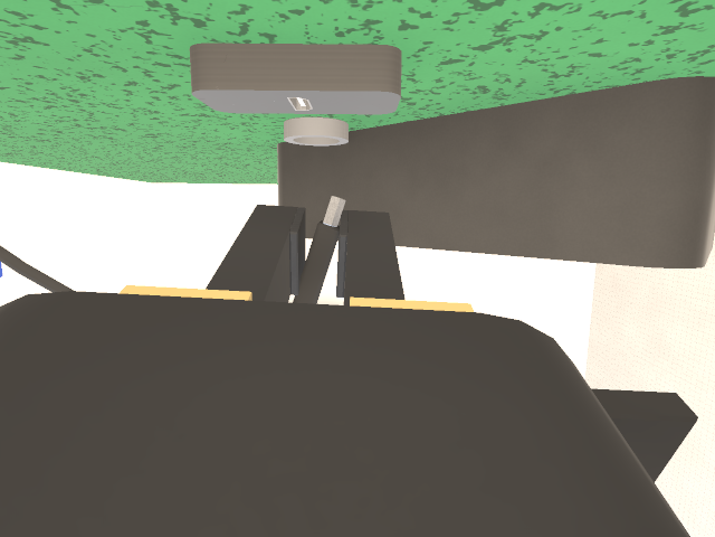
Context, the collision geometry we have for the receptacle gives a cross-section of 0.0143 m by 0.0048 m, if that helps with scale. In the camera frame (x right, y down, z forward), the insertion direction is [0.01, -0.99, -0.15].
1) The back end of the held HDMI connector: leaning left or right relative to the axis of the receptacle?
left
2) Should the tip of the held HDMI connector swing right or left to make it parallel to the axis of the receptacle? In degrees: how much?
left, 17.9°
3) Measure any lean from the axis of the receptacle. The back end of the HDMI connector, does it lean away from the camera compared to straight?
Yes
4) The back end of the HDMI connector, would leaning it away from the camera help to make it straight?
No
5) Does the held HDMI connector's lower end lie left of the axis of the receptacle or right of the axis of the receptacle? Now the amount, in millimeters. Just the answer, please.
right, 11.7 mm
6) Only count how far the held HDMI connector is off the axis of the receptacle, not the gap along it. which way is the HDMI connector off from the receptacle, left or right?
right
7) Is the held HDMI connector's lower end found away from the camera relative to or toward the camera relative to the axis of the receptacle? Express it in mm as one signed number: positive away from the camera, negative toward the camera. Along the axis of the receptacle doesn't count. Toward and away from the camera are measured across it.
4.3
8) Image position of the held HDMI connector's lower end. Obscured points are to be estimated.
[339, 197]
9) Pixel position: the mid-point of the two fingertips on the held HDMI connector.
[322, 238]
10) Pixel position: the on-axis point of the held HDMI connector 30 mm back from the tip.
[311, 284]
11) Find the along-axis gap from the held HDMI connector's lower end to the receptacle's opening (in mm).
27.4 mm
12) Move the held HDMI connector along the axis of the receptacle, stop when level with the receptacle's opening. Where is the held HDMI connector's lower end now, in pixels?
[339, 109]
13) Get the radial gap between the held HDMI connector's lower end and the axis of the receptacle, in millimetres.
12.5 mm
